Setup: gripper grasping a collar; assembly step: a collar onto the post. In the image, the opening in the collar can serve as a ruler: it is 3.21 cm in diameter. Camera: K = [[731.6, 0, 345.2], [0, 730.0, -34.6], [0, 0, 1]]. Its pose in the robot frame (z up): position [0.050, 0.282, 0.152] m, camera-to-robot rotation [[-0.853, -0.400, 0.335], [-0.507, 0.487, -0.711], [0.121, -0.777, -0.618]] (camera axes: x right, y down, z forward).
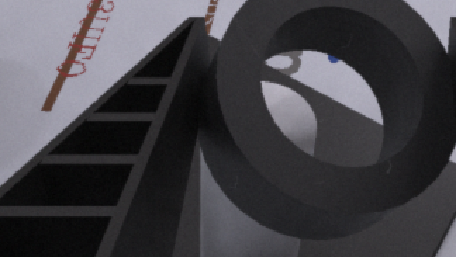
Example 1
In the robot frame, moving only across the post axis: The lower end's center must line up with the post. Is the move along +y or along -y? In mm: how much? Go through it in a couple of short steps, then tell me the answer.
Move right ≈ -11.1 mm, along [-0.87, -0.49, 0.00]
Move farther from the camera ≈ 4.7 mm, along [0.49, -0.87, 0.00]
y: -11.1 × -0.49 + 4.7 × -0.87 = 1.3 mm
Final answer: 1.3 mm +y
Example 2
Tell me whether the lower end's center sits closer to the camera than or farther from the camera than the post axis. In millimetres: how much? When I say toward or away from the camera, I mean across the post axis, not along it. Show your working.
Lower end at (312, 120), post at (259, 124)
Gap along the axis ≈ 8.9 mm
Pushed straight on, it lands at (308, 146)
Its miss has a component of 17.3 px closer to the camera
Scale that way ≈ 3.7 px/mm
Offset = 17.3 / 3.7 = 4.7 mm
Final answer: 4.7 mm closer
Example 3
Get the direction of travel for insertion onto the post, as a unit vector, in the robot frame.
[0.00, 0.00, -1.00]
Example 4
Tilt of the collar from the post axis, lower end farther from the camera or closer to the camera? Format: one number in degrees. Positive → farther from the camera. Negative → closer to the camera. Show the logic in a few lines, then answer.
Lower end at (312, 120)
20 mm back along its center line: (344, 82)
If it were straight, that would be at (321, 52)
The difference has a component of 22.2 px closer to the camera
At about 3.85 px/mm, that's 22.2 / 3.85 = 5.8 mm
Its top leans asin(5.8 / 20) = 17° that way, so its lower end points farther from the camera
Final answer: 17
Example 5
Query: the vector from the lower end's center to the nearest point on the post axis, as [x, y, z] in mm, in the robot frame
[12.0, 1.4, 0.0]
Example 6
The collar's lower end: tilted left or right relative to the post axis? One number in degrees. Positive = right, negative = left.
-13
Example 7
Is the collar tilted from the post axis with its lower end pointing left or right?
left
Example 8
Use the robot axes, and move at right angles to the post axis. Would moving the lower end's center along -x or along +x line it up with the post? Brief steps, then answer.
Move right ≈ -11.1 mm, along [-0.87, -0.49, 0.00]
Move farther from the camera ≈ 4.7 mm, along [0.49, -0.87, 0.00]
x: -11.1 × -0.87 + 4.7 × 0.49 = 12.0 mm
Final answer: +x
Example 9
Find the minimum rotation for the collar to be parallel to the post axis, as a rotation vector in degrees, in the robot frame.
[8, 20, 0]
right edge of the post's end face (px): (316, 130)
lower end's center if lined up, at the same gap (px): (261, 97)
